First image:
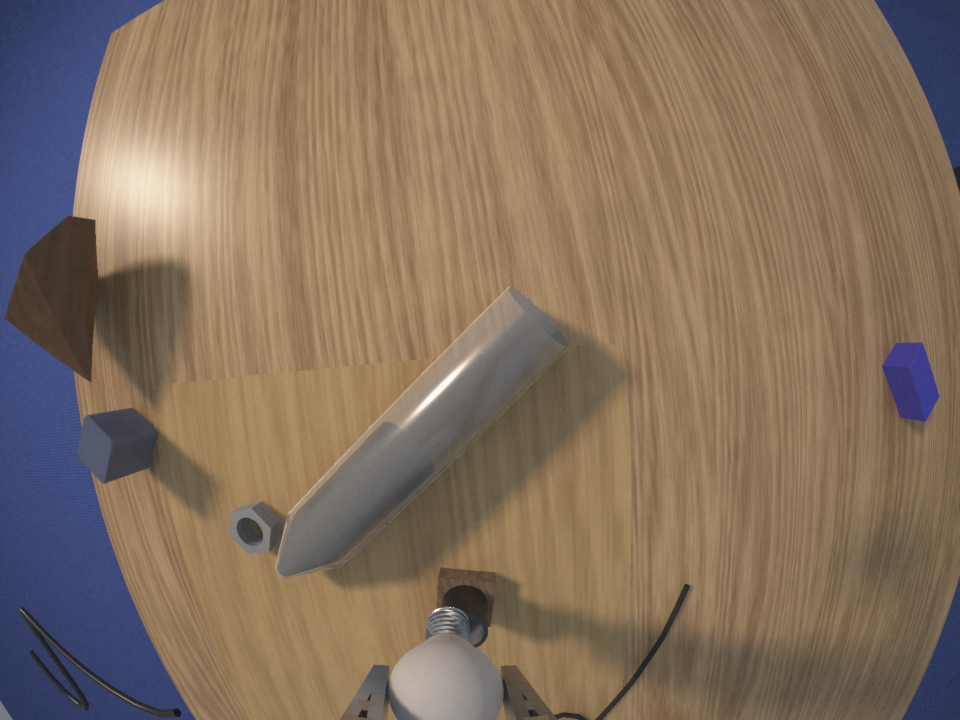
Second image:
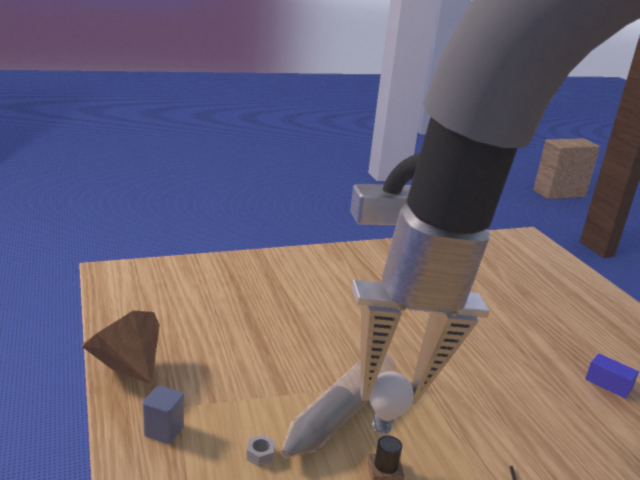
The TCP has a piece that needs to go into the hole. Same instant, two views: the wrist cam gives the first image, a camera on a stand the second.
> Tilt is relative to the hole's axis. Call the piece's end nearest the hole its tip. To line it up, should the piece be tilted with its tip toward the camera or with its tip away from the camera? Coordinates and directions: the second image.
Tilt it 3.5° with its tip toward the camera.
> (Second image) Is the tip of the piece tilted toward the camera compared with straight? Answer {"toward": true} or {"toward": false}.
{"toward": false}
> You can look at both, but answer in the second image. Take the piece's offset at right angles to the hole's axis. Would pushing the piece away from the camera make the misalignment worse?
Yes
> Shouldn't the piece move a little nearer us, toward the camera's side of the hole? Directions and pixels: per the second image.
Yes
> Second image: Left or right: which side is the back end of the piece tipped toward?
Right
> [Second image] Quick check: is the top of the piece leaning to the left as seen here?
No.
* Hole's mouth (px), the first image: x=462, y=631
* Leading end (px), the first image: x=448, y=620
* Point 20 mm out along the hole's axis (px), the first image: x=459, y=668
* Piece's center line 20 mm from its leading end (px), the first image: x=446, y=662
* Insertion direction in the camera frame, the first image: [0.01, -0.02, 1.00]
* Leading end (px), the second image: x=381, y=427
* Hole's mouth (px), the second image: x=390, y=444
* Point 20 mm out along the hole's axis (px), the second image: x=393, y=422
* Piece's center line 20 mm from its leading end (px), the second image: x=387, y=406
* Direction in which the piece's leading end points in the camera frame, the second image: [-0.15, 0.85, 0.50]
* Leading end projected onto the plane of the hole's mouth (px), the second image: x=380, y=434
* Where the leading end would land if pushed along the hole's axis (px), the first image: x=449, y=609
